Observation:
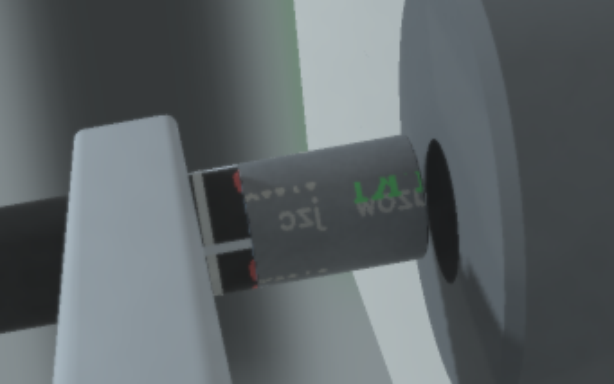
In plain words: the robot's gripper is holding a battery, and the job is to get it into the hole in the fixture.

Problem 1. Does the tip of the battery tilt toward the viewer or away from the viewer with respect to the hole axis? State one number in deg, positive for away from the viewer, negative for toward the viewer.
0

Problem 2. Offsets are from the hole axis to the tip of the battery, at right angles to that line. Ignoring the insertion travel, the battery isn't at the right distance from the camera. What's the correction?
Bring it closer to the camera.

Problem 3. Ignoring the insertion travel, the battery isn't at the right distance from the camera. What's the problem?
It's too far from the camera.

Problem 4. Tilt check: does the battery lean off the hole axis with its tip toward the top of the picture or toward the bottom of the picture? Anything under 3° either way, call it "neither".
neither
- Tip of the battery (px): (414, 196)
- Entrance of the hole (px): (441, 212)
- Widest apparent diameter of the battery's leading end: 126 px
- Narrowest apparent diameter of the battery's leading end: 23 px
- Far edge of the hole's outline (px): (428, 213)
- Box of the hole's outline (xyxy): [425, 139, 459, 284]
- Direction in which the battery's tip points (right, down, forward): [0.98, -0.17, -0.02]
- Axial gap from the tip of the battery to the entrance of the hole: 2 mm
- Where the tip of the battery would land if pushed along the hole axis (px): (434, 193)
